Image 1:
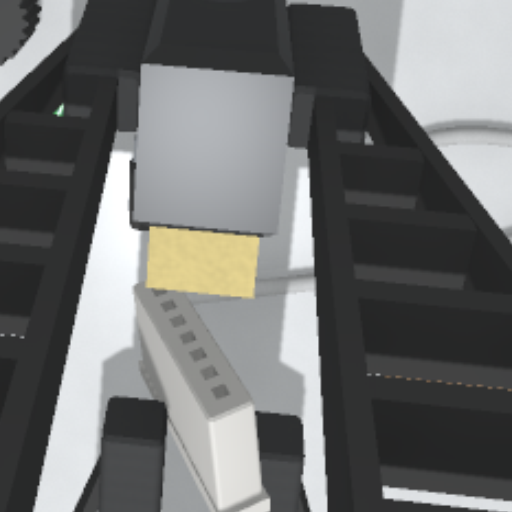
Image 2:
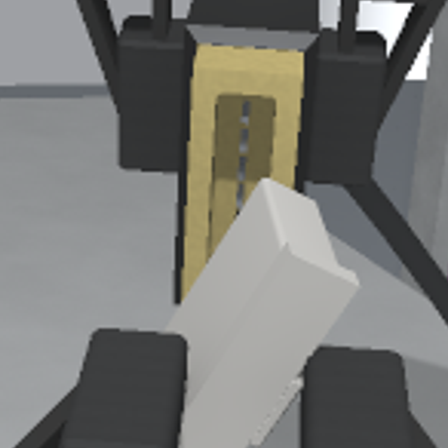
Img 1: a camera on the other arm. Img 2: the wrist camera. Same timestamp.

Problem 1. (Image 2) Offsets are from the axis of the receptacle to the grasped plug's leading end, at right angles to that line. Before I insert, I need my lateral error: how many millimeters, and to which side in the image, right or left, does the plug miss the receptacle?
1 mm, left
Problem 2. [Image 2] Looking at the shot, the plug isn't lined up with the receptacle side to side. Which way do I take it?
Right
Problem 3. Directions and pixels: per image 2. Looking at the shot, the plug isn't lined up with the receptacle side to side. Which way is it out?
Left
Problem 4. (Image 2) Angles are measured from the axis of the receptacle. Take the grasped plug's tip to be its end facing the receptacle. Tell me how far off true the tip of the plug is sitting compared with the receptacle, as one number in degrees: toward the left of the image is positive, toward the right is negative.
9.1°
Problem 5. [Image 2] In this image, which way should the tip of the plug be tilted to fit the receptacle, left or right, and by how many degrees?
Right, 9.1 degrees
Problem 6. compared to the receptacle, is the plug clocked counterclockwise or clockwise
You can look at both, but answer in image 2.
clockwise
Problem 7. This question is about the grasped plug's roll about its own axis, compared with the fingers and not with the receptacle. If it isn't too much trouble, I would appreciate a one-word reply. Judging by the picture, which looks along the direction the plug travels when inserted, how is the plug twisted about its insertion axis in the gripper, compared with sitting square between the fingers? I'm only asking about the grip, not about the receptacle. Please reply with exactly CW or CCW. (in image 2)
CW
